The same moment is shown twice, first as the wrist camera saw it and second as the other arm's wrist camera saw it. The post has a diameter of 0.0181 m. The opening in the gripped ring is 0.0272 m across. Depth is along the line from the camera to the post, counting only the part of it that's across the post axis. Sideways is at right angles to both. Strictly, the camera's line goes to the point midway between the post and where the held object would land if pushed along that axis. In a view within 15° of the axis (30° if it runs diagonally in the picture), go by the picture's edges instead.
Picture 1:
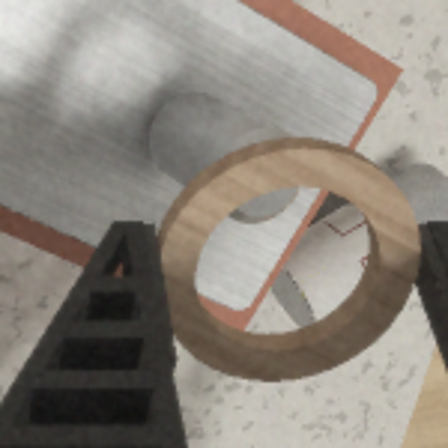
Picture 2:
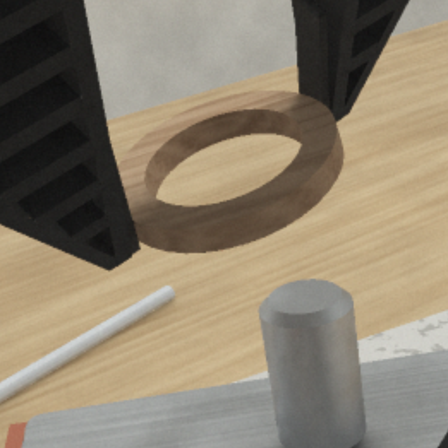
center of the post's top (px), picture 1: (265, 179)
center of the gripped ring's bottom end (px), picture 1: (278, 256)
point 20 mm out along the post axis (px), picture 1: (327, 215)
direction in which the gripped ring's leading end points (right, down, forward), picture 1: [0.00, -0.46, 0.89]
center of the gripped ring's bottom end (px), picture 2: (232, 180)
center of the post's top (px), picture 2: (304, 295)
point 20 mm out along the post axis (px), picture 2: (291, 197)
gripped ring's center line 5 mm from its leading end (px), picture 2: (223, 155)
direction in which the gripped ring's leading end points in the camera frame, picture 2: [0.23, 0.69, 0.69]
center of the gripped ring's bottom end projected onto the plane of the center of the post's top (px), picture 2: (256, 325)
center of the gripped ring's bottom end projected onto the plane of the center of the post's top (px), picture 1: (197, 201)
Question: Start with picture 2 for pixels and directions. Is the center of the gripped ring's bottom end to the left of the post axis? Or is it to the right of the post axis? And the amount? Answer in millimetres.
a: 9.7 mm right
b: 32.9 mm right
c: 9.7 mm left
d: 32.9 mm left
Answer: c
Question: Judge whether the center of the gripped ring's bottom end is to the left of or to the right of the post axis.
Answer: left
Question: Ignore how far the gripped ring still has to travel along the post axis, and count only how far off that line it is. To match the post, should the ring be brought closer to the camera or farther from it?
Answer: Farther
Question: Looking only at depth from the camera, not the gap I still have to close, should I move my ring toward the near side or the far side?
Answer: Toward the far side.
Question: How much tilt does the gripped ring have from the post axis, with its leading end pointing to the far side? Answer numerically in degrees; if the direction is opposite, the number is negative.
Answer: 11
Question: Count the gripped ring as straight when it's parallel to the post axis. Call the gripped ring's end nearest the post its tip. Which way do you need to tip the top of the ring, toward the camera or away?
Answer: away
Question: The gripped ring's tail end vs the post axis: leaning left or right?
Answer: left
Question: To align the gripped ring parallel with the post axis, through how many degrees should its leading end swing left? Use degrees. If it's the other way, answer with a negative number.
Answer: 10
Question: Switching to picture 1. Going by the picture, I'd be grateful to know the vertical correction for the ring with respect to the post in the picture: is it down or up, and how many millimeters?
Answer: Up, 9.4 mm
